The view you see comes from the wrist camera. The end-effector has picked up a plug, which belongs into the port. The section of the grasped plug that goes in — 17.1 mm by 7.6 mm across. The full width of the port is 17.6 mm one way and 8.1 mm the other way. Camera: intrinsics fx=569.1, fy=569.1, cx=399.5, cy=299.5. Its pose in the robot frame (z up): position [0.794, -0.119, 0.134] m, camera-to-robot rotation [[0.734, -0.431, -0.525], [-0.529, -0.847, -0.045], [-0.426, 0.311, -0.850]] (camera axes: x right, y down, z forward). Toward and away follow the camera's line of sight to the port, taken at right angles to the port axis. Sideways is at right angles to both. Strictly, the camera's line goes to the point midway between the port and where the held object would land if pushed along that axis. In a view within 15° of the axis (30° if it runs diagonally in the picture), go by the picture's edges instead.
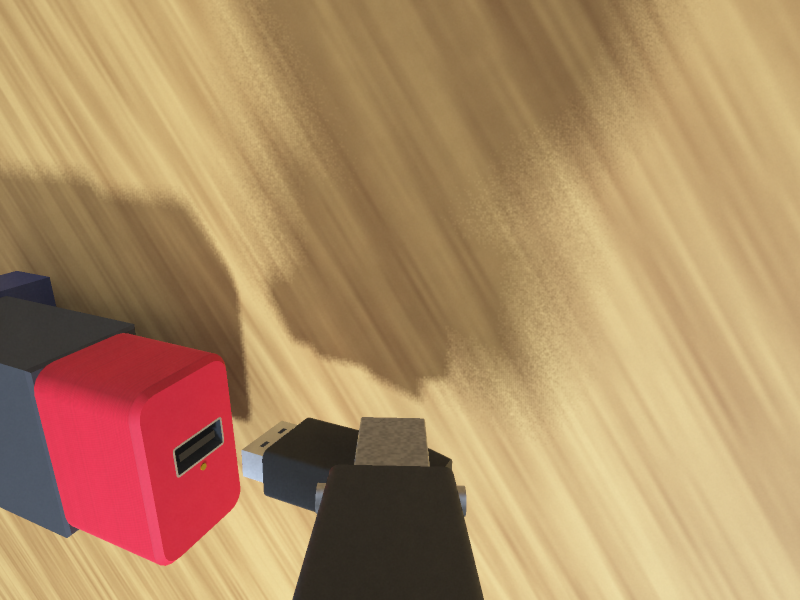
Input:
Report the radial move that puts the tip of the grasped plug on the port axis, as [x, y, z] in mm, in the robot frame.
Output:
[-3.5, -4.9, 0.2]
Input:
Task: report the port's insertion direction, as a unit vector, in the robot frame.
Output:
[-0.81, 0.58, 0.00]
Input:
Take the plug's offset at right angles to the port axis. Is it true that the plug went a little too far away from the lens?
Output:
No
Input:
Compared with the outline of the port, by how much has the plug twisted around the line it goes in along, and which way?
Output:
Clockwise, 4°.
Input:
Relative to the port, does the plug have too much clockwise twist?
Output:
Yes.
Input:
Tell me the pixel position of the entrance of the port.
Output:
(199,446)
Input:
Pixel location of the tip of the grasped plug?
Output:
(262,447)
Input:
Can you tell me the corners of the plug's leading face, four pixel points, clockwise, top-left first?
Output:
(240,449), (281,420), (282,444), (242,476)
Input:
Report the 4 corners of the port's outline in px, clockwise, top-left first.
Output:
(174,450), (219,418), (222,442), (178,475)
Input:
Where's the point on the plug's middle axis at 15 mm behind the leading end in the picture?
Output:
(310,461)
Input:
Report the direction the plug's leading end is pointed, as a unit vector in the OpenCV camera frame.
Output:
[-0.91, -0.14, 0.39]
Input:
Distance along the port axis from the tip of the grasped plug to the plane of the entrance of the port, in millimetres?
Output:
22.5 mm
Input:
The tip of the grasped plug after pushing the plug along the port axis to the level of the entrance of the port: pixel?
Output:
(197,427)
